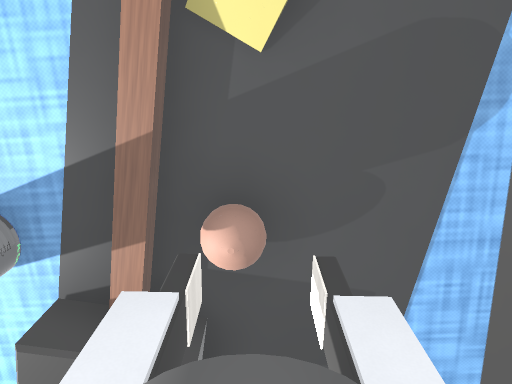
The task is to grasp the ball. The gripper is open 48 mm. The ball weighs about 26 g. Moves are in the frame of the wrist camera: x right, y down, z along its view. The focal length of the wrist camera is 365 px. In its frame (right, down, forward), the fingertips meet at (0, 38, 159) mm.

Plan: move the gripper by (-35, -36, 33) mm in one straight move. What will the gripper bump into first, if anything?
Nothing
